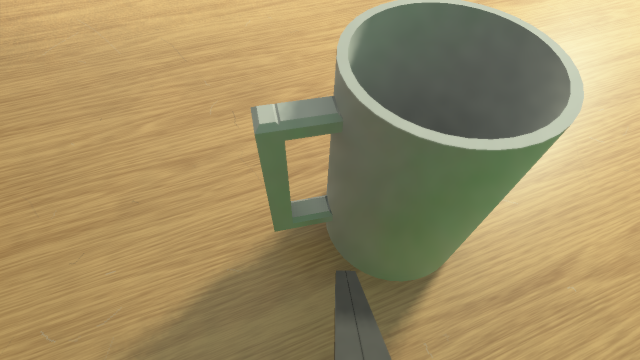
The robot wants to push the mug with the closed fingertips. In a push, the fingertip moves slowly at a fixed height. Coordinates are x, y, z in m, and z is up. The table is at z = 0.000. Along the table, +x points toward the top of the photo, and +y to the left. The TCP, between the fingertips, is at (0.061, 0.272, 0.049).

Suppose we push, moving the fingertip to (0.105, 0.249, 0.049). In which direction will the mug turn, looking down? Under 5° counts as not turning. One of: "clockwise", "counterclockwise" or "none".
none
